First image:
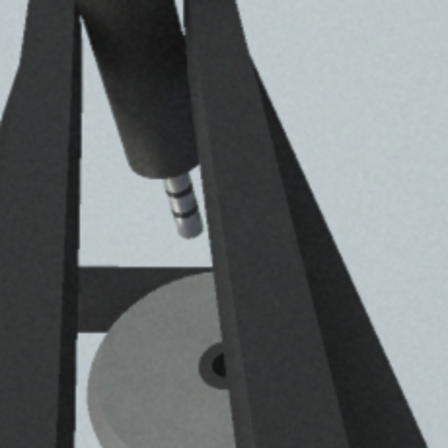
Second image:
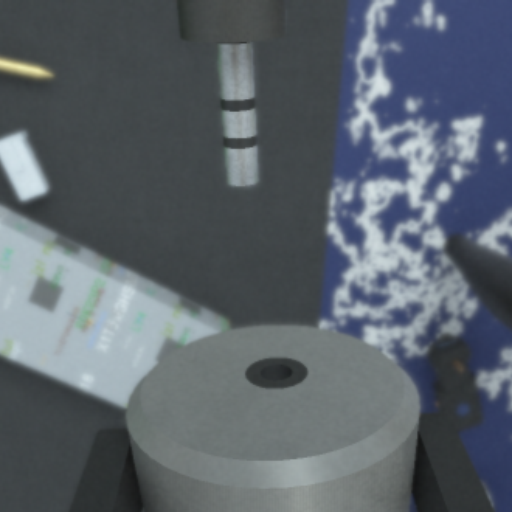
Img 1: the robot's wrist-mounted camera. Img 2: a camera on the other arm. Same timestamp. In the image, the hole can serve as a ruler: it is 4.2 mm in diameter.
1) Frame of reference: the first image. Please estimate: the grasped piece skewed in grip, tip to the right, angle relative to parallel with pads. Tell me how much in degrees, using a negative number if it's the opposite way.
+11

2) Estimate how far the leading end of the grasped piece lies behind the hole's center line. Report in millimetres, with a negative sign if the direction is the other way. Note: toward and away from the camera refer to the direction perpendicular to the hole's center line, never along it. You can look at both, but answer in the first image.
+2.9

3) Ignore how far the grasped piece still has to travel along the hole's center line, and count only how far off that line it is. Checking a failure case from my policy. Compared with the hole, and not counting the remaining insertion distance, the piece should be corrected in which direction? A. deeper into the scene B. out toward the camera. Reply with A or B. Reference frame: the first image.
B
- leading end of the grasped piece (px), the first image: (191, 232)
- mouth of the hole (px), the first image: (226, 364)
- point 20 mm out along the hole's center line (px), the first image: (198, 267)
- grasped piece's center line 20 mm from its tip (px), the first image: (157, 112)
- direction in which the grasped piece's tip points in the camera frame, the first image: [0.23, 0.81, 0.54]
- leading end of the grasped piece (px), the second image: (242, 186)
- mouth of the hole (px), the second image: (276, 372)
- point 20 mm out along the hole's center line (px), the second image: (270, 216)
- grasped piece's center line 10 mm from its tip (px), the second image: (236, 82)
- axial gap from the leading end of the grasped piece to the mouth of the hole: 23.5 mm
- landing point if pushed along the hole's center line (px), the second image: (254, 376)
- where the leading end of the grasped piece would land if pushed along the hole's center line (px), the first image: (224, 347)
